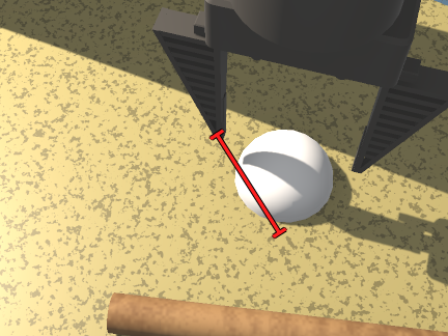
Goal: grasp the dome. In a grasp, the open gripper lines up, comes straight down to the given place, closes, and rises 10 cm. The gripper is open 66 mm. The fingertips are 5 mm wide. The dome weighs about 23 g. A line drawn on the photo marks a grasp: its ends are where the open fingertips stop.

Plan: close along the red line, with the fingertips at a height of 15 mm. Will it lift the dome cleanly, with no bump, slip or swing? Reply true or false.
false
